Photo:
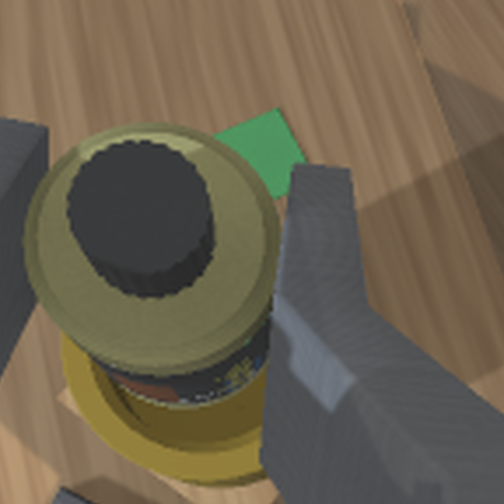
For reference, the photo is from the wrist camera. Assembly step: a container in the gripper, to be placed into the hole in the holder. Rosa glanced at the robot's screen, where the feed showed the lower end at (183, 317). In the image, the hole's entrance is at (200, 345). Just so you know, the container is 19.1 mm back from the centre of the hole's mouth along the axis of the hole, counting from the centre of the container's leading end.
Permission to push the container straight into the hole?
Yes. It's lined up and straight, so push it straight in.
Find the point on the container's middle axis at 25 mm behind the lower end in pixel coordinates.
(168, 282)
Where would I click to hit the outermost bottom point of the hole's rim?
(194, 441)
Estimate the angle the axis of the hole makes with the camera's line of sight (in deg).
9.4
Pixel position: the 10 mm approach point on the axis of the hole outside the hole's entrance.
(196, 336)
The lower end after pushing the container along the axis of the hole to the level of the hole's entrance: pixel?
(192, 337)
